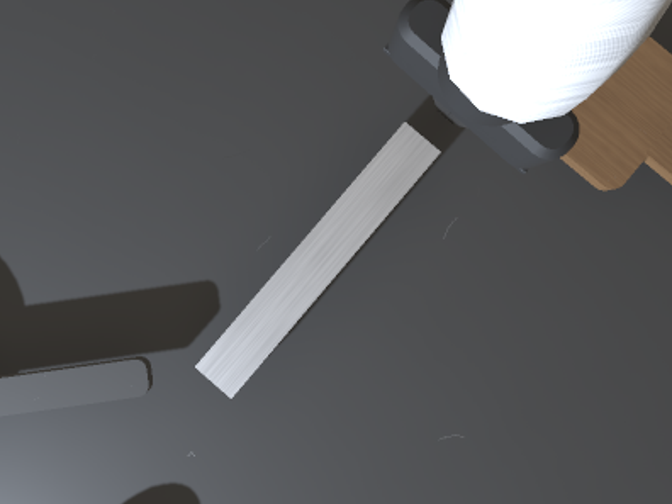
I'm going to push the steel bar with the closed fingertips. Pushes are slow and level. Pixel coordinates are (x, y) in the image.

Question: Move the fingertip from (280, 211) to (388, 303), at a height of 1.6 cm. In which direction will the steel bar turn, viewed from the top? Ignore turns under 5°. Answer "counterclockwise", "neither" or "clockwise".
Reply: clockwise
